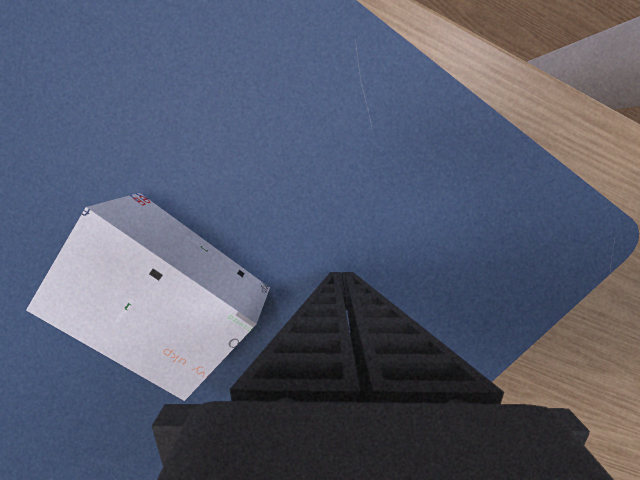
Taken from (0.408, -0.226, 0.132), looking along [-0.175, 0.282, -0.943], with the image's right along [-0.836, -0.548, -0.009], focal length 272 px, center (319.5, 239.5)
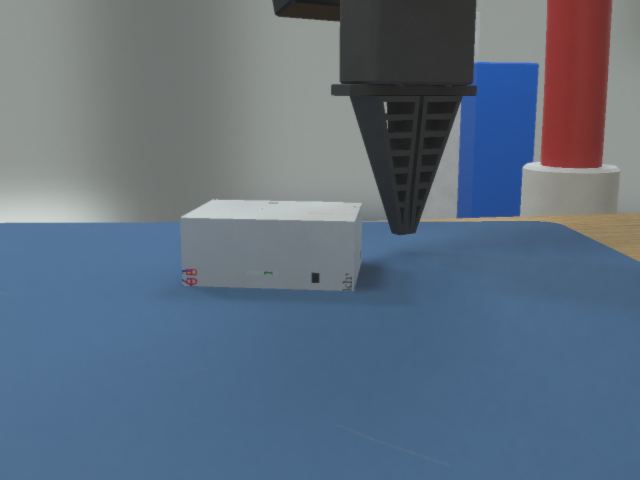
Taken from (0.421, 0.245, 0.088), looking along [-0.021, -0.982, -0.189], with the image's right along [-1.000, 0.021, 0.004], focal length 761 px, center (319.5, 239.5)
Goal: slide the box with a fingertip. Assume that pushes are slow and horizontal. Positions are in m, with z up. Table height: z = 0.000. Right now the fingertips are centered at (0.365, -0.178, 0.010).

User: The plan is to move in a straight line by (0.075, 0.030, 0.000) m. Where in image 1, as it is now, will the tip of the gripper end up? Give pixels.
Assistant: (177, 248)

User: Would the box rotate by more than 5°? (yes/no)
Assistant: yes

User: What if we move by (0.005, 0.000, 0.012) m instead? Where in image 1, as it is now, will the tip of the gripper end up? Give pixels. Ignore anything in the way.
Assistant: (333, 285)
